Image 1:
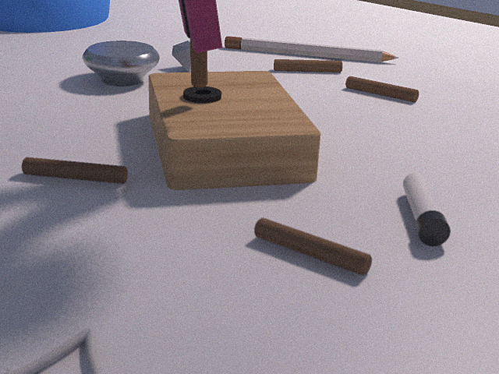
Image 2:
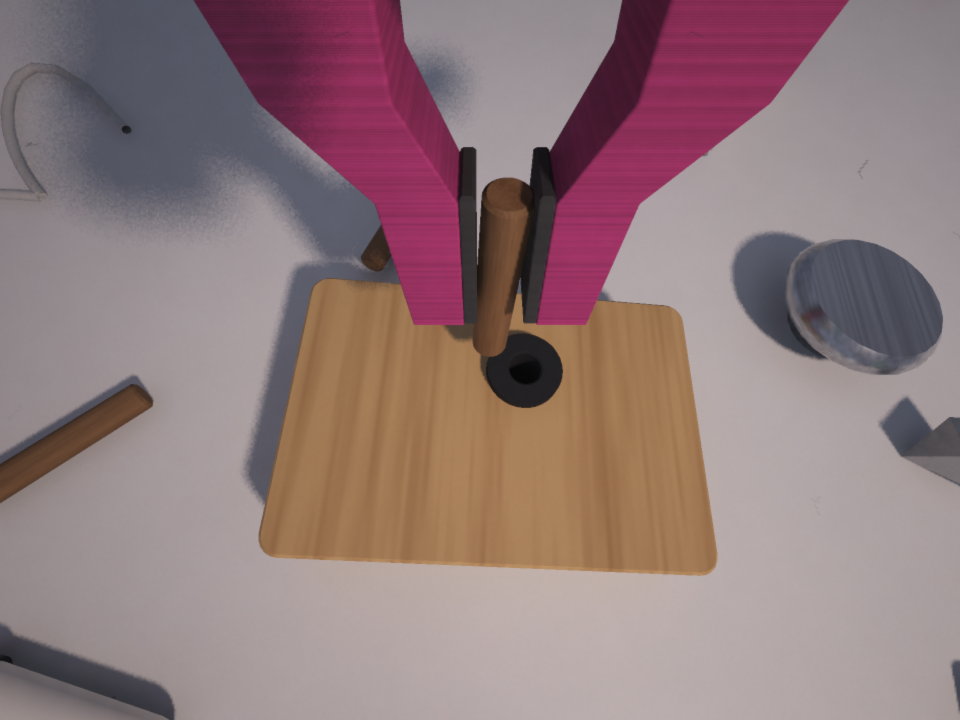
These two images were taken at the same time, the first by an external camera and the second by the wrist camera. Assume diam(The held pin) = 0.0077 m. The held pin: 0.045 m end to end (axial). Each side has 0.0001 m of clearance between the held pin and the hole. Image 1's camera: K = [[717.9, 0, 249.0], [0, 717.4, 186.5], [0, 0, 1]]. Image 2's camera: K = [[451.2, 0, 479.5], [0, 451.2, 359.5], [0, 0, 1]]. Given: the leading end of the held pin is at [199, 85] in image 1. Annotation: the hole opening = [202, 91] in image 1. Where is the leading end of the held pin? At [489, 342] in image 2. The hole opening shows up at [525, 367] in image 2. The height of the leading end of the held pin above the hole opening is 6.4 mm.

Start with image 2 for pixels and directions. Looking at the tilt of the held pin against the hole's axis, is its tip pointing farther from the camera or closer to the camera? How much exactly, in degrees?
closer, 1°

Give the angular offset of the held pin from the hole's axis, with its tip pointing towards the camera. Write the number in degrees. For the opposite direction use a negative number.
1

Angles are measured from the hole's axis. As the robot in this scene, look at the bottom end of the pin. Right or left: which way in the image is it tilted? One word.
right

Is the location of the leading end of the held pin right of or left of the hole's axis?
left
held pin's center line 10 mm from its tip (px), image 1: [199, 64]
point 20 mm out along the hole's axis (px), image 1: [203, 50]
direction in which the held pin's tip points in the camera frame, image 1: [-0.01, 0.88, 0.47]
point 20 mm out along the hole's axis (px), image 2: [543, 331]
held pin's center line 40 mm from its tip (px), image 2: [506, 219]
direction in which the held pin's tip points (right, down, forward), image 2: [-0.04, 0.42, 0.91]
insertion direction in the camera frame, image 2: [-0.09, 0.38, 0.92]
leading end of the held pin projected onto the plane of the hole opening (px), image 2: [486, 353]
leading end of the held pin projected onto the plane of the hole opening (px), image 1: [199, 98]

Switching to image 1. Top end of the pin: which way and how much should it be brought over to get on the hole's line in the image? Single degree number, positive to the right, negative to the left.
2°

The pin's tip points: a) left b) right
b

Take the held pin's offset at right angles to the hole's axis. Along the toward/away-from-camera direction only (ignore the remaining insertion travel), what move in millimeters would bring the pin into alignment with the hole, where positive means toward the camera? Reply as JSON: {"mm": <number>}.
{"mm": -9.8}

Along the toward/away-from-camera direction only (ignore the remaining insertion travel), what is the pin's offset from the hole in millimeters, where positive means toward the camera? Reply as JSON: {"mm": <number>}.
{"mm": 9.8}

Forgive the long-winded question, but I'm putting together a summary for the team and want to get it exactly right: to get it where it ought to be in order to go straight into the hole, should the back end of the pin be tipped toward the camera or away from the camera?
Away
